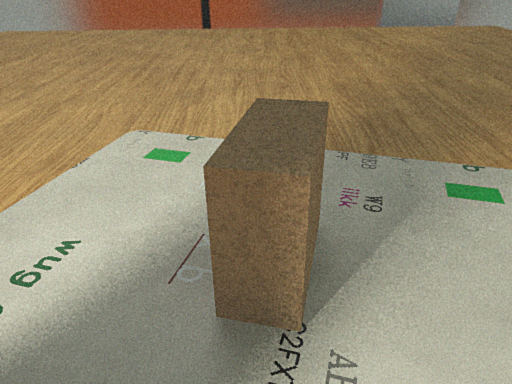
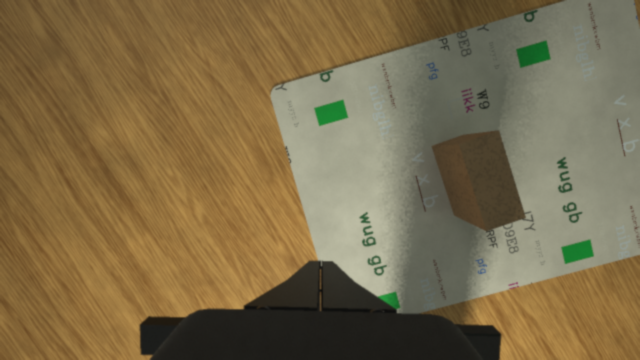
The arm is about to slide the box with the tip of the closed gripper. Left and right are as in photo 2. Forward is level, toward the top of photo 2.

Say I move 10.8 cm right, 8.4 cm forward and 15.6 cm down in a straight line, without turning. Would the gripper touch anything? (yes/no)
no
